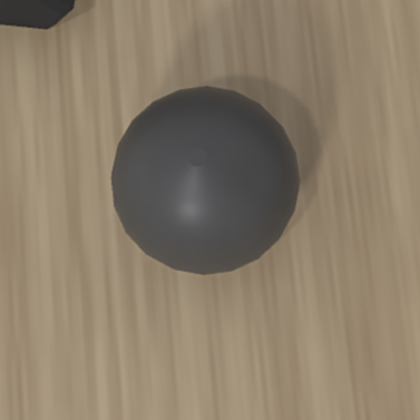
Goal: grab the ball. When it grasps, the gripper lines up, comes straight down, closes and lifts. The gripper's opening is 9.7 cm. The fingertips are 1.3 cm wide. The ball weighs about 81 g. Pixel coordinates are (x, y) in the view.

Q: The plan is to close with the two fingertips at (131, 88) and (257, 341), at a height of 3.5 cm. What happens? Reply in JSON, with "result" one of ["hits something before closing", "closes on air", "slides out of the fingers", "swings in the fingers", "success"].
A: {"result": "success"}
